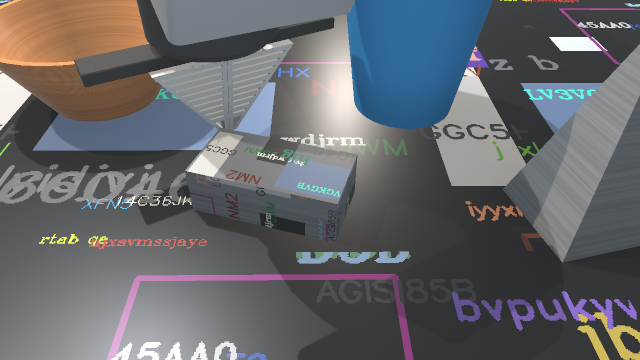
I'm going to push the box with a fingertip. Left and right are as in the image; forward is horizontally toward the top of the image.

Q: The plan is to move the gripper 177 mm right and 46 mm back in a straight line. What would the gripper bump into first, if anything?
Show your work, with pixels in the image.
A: Path of the gripper's tip: [227, 128] to [581, 186]
Height above the table: 8 mm to 8 mm
After 15 mm, the body of the gripper hits the cup at [362, 21].
Answer: The cup
